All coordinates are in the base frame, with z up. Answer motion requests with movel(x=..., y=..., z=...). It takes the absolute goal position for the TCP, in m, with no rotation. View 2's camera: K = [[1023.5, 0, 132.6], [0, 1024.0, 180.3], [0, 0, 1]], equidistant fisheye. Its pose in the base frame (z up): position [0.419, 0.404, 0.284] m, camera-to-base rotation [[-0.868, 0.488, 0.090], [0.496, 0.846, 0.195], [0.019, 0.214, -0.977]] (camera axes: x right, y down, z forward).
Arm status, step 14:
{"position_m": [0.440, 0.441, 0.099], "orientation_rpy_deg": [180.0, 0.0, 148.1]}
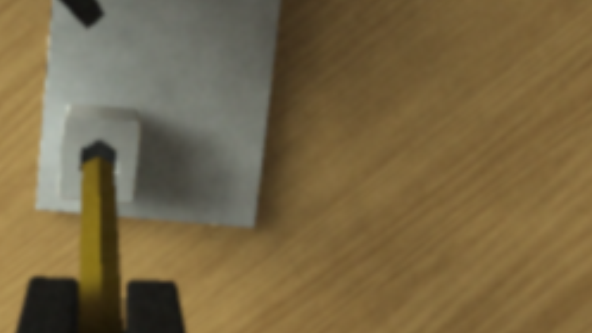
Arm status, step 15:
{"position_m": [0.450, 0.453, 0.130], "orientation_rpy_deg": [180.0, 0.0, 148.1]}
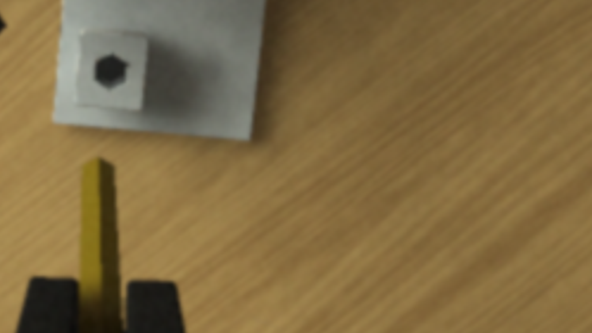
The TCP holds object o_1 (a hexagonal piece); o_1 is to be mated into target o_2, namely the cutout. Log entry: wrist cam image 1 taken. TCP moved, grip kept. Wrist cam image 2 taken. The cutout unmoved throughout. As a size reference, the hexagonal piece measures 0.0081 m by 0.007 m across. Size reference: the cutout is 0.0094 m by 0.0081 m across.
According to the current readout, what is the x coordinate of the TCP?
0.450 m

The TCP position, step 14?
[0.440, 0.441, 0.099]

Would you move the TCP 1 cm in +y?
movel(x=0.450, y=0.463, z=0.130)
